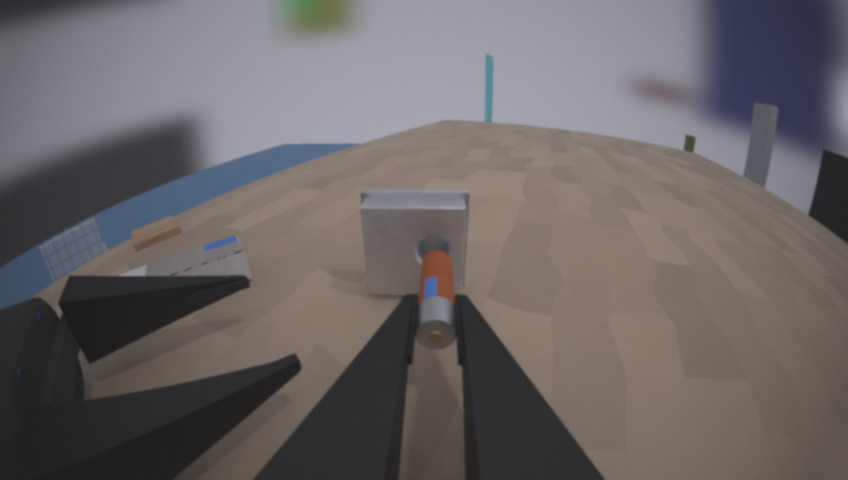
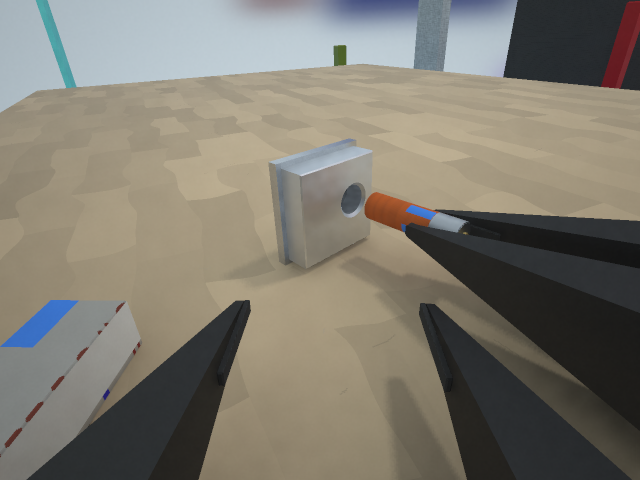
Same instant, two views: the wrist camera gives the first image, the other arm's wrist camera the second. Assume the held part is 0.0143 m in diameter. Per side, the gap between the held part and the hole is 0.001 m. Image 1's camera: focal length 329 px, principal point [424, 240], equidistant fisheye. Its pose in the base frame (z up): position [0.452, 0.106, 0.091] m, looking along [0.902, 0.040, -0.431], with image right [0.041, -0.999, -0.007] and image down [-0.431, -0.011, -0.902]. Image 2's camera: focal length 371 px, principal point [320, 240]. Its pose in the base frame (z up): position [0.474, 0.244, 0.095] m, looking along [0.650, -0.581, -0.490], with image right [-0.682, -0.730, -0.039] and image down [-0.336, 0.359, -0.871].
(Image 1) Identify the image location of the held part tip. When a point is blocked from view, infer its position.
[436, 263]
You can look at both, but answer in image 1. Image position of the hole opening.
[433, 251]
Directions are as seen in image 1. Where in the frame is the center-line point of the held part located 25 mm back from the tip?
[436, 294]
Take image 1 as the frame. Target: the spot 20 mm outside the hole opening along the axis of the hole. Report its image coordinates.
[432, 272]
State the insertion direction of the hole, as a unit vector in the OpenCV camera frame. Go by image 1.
[0.04, -0.43, 0.90]
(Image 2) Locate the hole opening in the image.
[353, 200]
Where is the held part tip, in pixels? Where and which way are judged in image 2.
[372, 205]
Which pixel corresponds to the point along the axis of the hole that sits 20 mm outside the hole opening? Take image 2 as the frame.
[383, 210]
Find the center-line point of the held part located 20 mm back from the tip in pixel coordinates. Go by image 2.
[404, 216]
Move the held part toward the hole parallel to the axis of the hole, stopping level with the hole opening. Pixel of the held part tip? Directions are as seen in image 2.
[355, 199]
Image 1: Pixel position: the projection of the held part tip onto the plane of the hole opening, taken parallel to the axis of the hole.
[437, 251]
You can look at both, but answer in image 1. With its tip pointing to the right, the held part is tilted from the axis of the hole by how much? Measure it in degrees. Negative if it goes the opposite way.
0
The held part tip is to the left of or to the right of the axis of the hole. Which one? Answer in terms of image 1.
Right
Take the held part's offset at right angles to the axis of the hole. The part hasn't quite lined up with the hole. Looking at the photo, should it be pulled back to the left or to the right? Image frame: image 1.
It should be pulled back to the left.
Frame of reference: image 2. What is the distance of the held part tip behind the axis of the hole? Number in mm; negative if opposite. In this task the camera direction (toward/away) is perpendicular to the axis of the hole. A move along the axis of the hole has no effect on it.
1.5
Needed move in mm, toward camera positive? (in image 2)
1.5 mm
